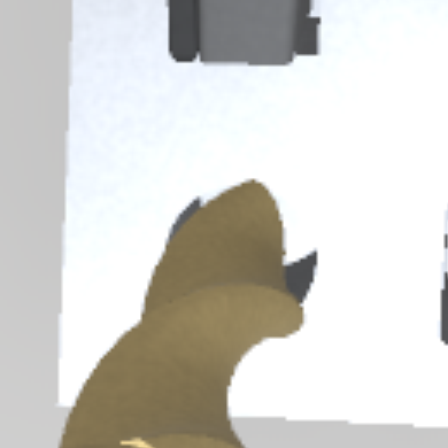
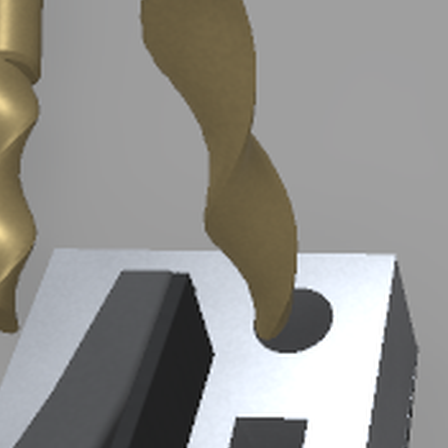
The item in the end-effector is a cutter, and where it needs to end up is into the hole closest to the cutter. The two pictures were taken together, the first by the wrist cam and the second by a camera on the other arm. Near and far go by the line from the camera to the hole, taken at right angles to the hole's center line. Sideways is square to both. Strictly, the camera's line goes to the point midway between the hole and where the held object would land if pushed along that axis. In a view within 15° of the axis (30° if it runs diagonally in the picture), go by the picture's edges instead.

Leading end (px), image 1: (251, 251)
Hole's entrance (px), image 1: (240, 259)
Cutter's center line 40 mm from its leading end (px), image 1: (168, 422)
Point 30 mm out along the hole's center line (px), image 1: (200, 344)
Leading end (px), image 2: (273, 308)
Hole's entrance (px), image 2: (293, 320)
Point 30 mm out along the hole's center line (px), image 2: (244, 193)
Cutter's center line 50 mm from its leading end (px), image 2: (196, 30)
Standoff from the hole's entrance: 5.9 mm
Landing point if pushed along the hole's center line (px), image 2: (282, 330)
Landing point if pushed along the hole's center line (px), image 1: (258, 236)

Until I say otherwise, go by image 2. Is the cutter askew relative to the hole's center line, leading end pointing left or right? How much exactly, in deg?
Left, 4°

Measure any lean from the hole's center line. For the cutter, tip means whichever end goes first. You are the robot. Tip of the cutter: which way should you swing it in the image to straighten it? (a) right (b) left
a

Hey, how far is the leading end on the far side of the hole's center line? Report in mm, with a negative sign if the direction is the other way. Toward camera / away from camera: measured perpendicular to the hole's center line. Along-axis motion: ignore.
-1.1

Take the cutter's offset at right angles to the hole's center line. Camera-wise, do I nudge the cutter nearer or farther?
farther

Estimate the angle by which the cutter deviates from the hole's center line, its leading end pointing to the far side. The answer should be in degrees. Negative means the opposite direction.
-3

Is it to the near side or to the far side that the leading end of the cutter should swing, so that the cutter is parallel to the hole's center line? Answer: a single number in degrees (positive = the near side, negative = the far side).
-3
